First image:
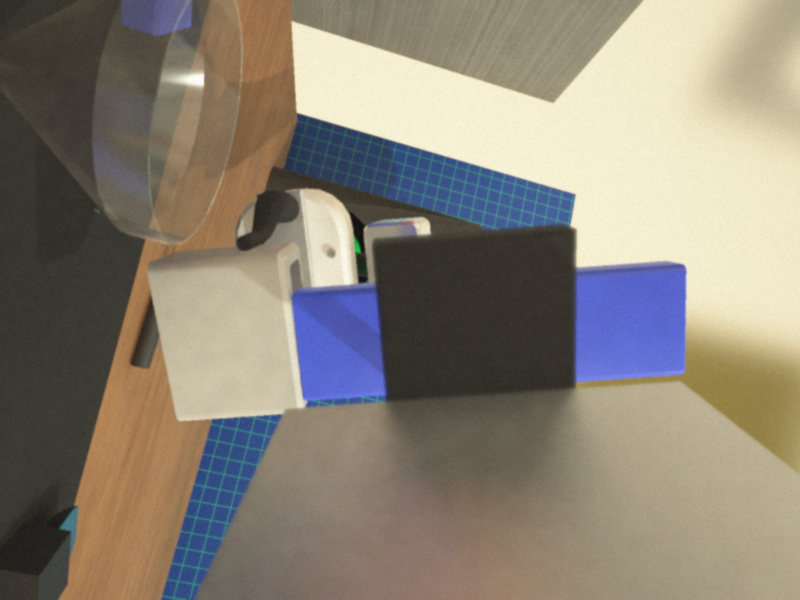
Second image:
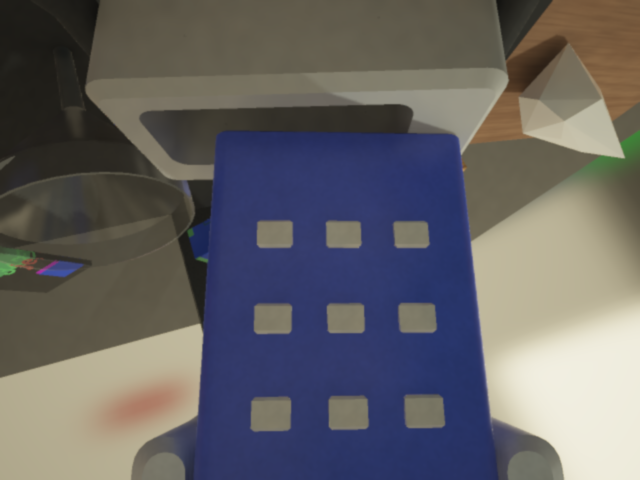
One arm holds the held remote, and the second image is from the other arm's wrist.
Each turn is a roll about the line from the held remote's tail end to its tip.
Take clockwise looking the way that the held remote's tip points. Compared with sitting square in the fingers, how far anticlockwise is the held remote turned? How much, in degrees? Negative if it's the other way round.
-4

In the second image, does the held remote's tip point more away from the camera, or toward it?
Away

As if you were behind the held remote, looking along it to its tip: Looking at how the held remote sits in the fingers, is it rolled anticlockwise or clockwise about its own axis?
Clockwise

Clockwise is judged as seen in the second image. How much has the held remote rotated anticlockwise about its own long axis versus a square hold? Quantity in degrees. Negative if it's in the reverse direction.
-4
